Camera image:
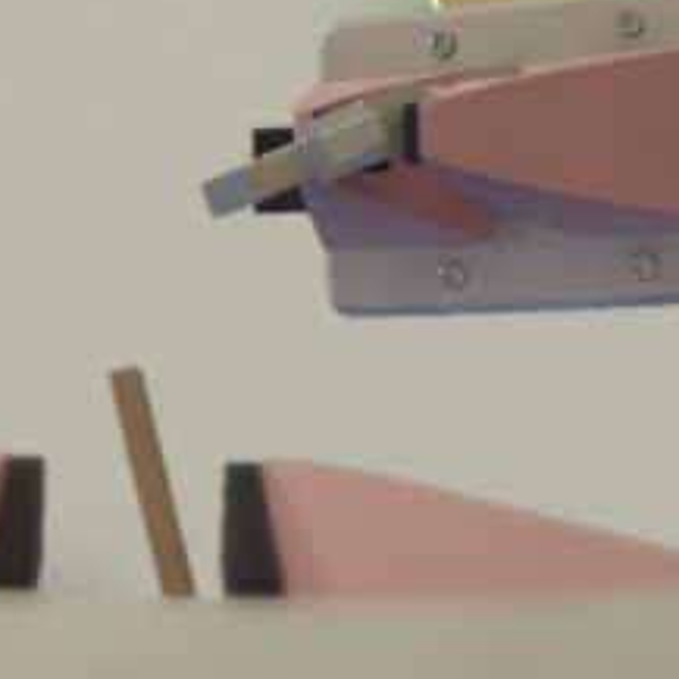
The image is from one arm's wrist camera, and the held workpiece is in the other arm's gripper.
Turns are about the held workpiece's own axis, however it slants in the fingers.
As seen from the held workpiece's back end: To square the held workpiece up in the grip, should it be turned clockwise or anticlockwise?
Anticlockwise
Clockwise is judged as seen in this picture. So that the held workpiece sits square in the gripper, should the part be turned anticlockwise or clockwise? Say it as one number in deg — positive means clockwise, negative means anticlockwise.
+15.4
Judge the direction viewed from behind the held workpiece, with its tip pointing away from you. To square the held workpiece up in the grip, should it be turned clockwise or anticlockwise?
Anticlockwise
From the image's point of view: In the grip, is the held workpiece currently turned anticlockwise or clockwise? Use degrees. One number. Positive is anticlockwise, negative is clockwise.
+15.4
